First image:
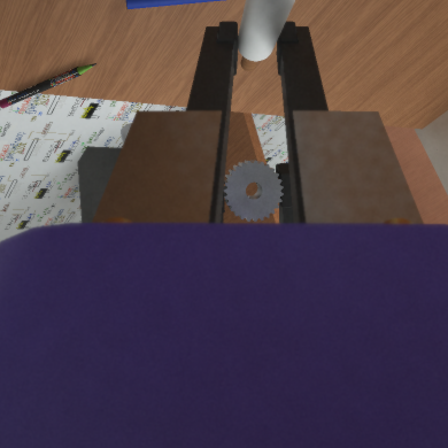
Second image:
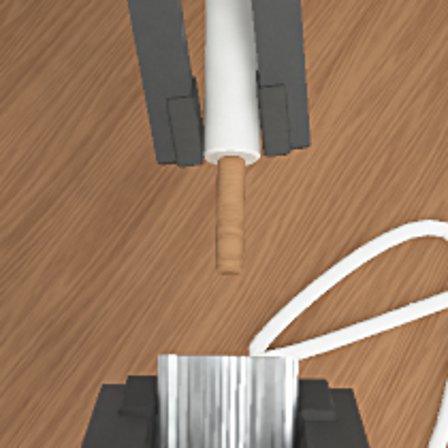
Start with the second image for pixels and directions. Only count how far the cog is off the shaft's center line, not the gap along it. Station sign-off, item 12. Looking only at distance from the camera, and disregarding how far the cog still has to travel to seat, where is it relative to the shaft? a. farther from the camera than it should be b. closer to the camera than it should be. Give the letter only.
b
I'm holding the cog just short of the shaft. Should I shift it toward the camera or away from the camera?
I should shift it away from the camera.
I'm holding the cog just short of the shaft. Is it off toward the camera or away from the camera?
It's off toward the camera.
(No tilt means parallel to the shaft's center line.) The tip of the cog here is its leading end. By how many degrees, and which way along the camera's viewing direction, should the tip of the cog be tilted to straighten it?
6° away from the camera
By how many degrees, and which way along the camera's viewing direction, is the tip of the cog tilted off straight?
6° toward the camera
